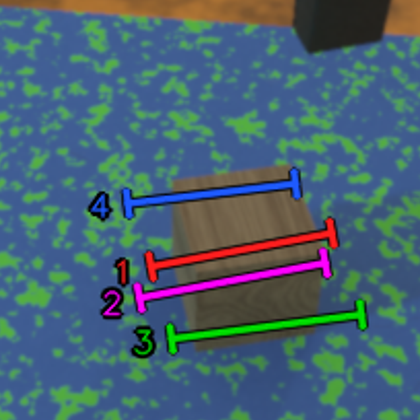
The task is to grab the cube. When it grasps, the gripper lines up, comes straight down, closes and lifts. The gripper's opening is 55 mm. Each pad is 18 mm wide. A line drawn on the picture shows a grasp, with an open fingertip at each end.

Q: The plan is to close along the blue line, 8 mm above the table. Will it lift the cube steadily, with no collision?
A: No
